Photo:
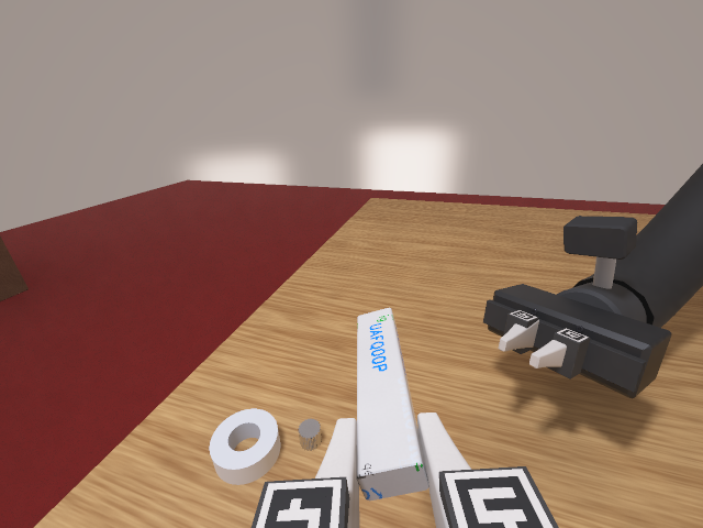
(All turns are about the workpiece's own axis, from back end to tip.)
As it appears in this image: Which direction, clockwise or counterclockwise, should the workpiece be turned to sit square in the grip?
Clockwise
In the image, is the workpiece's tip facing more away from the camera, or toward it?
Away
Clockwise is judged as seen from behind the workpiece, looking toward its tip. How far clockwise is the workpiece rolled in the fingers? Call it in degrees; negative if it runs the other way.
-10.9
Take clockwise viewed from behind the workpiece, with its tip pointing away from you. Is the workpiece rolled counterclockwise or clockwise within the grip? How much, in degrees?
10.9° counterclockwise
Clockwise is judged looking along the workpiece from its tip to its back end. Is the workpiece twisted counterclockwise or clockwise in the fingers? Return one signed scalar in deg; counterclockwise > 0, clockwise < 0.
-10.9
